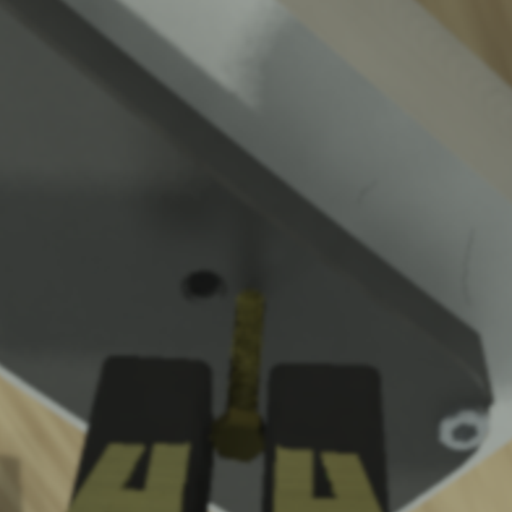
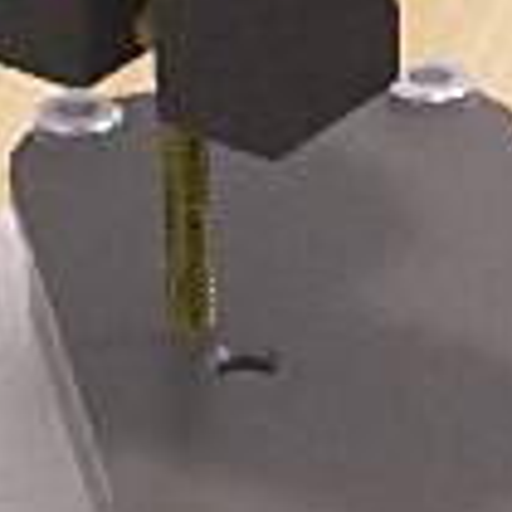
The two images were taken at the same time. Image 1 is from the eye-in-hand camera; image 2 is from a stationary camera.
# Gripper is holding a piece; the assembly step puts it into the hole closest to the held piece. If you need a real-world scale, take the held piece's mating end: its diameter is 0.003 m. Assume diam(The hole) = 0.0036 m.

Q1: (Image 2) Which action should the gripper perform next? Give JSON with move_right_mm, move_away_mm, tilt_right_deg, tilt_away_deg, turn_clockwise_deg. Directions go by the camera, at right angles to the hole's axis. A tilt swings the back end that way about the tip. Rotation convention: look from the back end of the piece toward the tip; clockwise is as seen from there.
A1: {"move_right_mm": 3.2, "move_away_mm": -3.7, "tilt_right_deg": 0, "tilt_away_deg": 3, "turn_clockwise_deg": 0}
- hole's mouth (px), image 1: (203, 287)
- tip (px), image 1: (250, 300)
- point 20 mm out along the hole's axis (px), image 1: (193, 420)
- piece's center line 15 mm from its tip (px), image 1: (243, 391)
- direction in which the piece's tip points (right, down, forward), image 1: [-0.01, -0.35, 0.94]
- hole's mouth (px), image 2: (244, 360)
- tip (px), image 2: (191, 323)
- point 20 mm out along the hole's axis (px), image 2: (236, 70)
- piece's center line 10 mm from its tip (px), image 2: (185, 185)
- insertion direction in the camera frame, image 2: [0.09, 0.91, 0.40]
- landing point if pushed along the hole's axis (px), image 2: (191, 333)
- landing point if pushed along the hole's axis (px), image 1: (251, 295)
